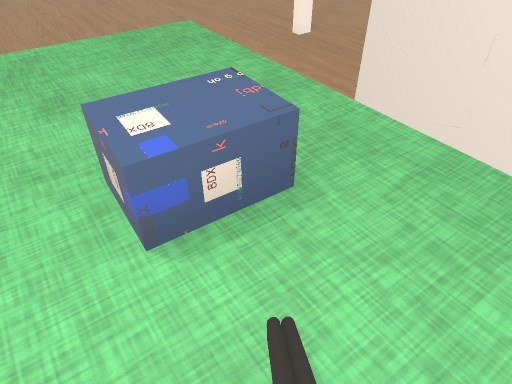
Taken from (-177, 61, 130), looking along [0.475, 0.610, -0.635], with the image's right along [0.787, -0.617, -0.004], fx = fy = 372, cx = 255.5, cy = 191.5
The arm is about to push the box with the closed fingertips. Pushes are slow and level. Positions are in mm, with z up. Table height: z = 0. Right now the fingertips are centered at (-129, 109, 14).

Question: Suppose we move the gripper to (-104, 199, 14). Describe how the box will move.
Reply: It slides along with almost no turn.
